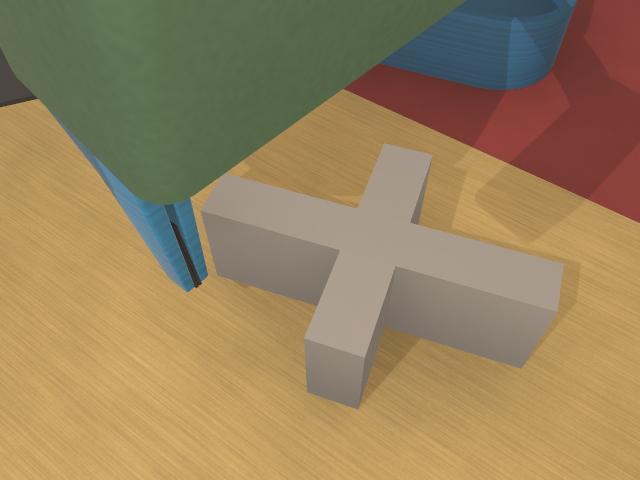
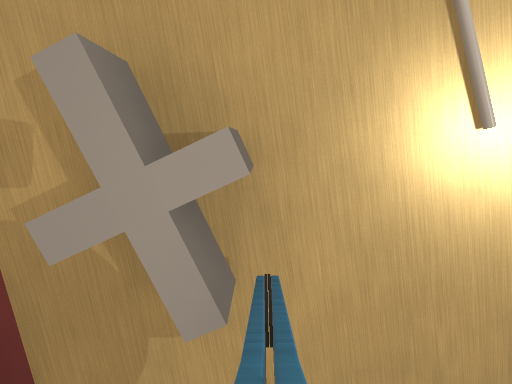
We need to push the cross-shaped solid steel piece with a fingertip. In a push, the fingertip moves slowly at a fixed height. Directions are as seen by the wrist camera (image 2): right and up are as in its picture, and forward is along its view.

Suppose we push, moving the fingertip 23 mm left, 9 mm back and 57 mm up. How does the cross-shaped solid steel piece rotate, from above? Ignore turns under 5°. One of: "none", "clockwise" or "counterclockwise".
counterclockwise

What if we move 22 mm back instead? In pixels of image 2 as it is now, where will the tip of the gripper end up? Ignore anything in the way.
(270, 308)
